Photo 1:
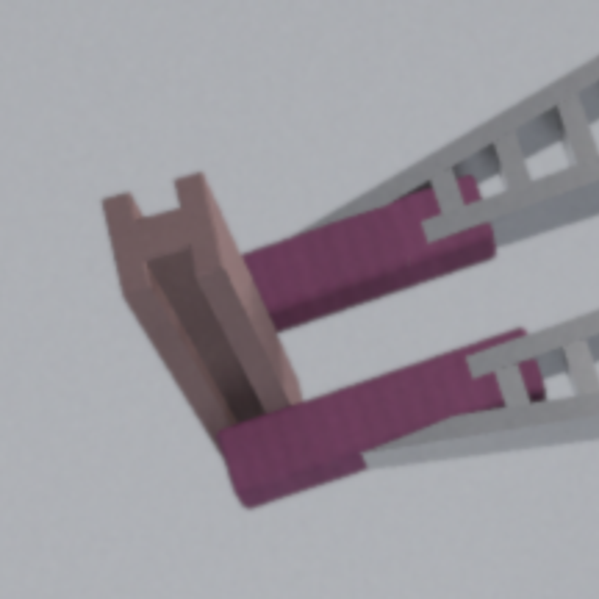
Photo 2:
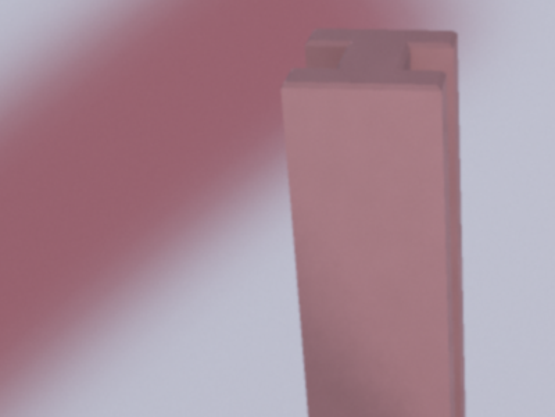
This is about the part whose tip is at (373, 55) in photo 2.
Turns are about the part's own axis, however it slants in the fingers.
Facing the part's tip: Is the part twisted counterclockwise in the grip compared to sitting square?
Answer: no

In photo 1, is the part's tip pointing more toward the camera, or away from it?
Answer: toward

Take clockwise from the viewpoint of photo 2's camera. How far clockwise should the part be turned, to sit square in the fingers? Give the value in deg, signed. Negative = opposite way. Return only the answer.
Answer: -4

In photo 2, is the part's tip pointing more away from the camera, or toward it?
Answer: toward
